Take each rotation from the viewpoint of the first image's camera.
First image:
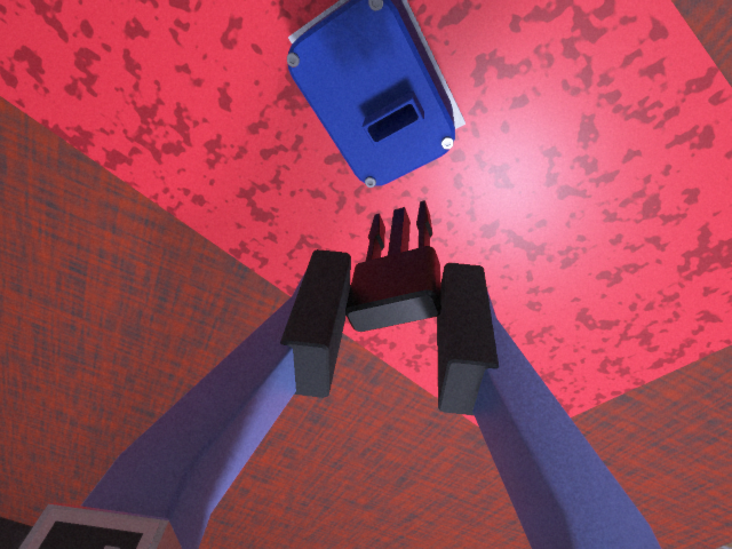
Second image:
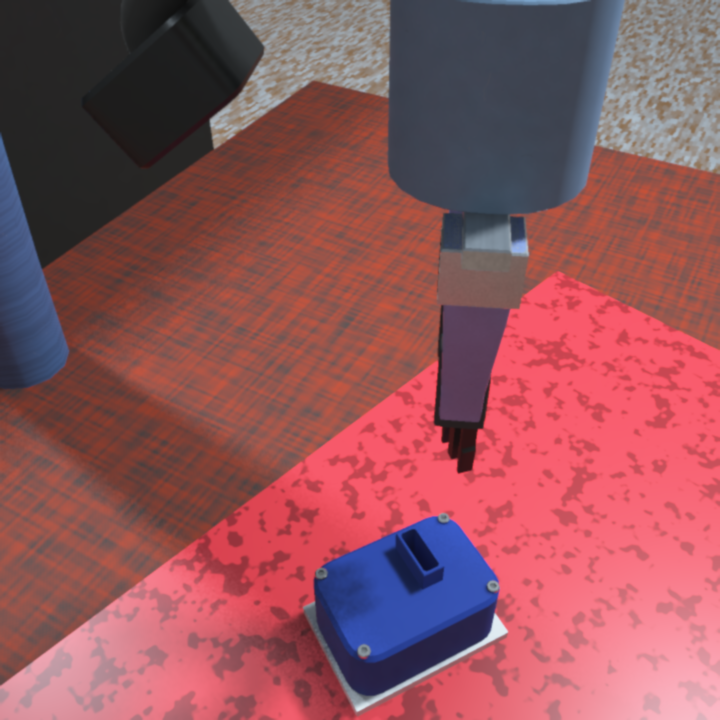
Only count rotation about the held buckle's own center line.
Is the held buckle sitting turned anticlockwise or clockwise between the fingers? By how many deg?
anticlockwise, 23.6 degrees
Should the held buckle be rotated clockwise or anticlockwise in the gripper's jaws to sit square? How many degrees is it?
clockwise, 23.6 degrees
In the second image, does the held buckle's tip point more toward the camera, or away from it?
away
